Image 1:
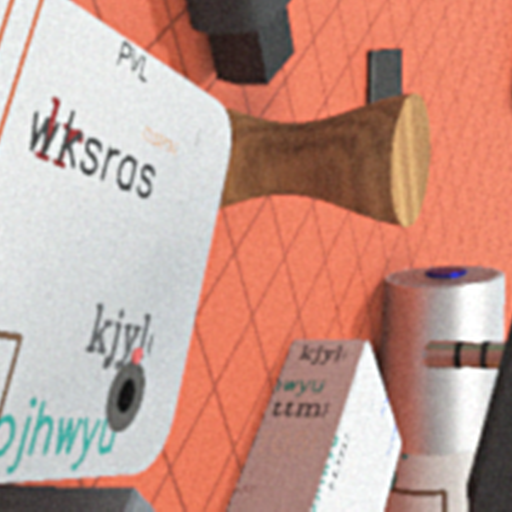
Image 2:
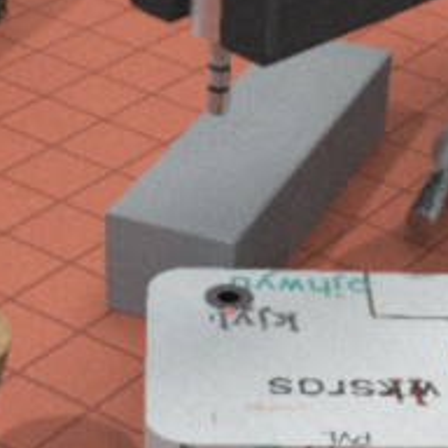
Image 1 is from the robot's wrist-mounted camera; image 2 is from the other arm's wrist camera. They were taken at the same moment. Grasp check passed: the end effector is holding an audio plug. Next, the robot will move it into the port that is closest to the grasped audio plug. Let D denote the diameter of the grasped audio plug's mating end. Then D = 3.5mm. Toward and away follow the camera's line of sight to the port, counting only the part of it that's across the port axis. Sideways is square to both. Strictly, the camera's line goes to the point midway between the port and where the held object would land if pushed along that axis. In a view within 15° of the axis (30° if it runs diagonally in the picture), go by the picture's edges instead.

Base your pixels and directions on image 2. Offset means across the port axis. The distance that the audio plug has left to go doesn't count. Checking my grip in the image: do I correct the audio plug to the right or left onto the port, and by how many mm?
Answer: Right, 3.1 mm

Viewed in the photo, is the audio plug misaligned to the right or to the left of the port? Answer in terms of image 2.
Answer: Left

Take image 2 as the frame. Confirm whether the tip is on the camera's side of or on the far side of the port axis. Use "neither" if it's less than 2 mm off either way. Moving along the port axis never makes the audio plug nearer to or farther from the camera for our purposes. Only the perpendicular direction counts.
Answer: Camera's side

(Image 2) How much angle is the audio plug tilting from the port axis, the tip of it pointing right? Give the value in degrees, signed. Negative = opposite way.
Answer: 0

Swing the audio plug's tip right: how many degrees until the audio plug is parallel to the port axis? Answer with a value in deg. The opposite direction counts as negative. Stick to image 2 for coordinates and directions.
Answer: 0

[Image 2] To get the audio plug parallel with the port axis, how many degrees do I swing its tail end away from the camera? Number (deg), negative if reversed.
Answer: 0
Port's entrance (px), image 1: [125, 395]
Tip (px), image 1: [425, 354]
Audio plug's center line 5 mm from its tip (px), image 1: [462, 354]
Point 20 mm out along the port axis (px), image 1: [279, 397]
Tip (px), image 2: [217, 113]
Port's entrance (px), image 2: [229, 297]
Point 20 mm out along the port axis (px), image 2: [233, 194]
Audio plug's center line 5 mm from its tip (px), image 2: [218, 83]
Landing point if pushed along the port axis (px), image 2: [209, 314]
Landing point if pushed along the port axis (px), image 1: [149, 352]

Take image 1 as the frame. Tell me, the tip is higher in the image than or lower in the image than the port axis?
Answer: Higher

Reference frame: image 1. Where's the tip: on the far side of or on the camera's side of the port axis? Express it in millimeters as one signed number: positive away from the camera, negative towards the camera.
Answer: 3.6
